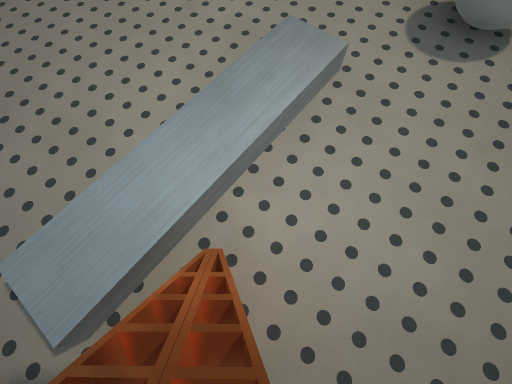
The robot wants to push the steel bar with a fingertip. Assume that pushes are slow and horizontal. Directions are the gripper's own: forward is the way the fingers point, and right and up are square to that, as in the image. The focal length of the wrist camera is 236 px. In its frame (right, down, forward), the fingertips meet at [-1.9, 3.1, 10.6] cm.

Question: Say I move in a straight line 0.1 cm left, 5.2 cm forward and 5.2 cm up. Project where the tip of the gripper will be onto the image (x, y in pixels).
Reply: [220, 128]

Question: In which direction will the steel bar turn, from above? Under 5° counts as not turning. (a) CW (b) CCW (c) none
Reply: c
